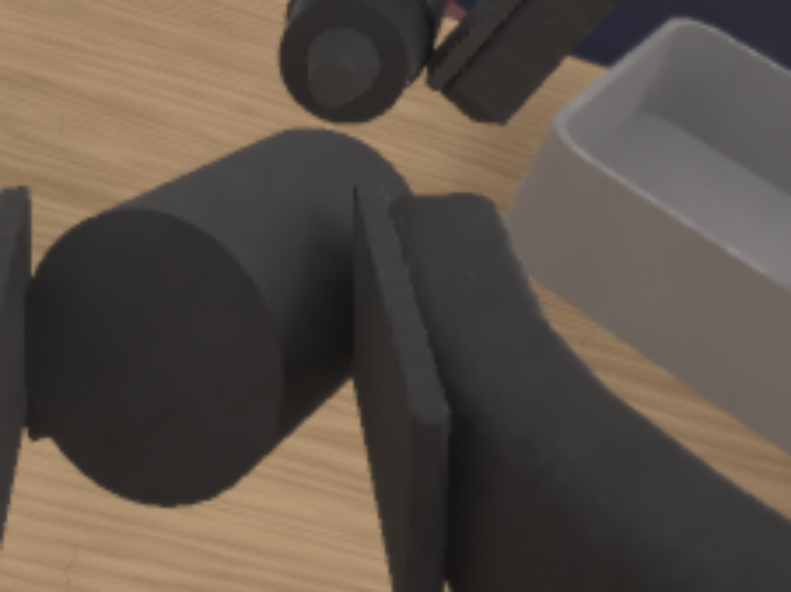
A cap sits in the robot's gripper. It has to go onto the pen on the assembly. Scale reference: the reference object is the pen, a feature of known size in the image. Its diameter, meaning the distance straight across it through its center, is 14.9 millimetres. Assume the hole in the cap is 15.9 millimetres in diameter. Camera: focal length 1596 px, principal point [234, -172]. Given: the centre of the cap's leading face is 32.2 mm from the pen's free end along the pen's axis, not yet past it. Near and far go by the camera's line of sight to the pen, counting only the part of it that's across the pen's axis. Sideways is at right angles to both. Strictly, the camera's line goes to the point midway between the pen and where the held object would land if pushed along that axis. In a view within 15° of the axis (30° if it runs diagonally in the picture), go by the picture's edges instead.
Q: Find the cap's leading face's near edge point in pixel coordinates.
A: [367, 142]
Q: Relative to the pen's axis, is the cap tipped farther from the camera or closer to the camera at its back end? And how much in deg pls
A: Closer, 5 deg
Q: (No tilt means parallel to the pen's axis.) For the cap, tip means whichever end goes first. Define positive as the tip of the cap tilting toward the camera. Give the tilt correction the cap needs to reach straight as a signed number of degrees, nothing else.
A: 5
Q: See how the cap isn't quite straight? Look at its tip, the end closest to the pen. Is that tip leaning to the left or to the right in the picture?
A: Right
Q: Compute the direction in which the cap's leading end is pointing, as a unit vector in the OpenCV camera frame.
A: [0.41, 0.00, 0.91]
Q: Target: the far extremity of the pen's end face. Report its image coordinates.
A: [323, 104]
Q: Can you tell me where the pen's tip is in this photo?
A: [331, 84]
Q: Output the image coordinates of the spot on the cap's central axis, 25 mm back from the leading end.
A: [175, 338]
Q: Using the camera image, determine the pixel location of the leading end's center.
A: [319, 243]
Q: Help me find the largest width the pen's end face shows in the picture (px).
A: 46 px
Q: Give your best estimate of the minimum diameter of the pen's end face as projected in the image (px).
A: 42 px
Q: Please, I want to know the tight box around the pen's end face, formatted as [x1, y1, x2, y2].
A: [309, 63, 354, 106]
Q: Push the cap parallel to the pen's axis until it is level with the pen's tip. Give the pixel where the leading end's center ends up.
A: [377, 97]
